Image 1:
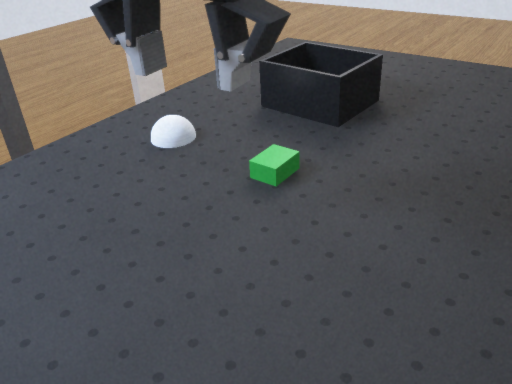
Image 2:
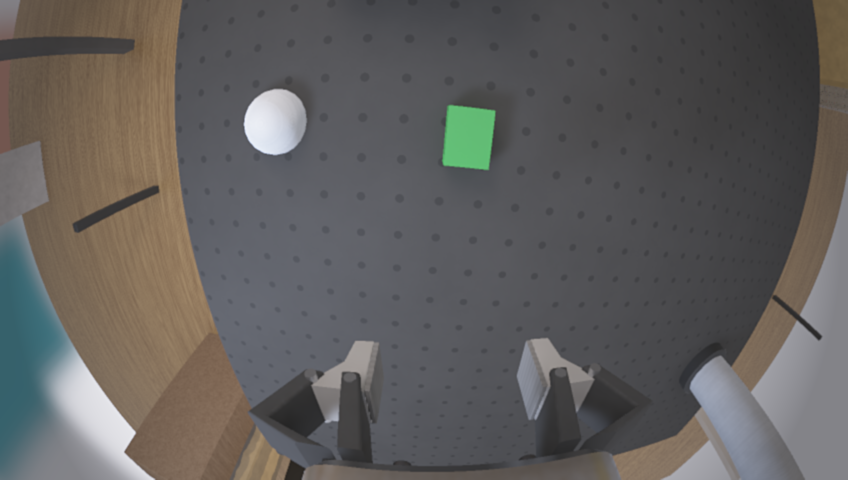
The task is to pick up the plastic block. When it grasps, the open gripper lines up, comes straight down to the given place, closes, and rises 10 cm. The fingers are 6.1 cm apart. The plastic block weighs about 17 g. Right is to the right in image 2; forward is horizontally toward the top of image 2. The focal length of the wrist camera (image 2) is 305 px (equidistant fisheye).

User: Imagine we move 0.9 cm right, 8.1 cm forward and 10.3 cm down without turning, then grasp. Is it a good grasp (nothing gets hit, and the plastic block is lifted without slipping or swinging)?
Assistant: Yes.

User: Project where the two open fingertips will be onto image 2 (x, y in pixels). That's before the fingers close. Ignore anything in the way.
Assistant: [411, 140] and [506, 142]

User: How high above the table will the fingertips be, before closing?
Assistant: 1.2 cm
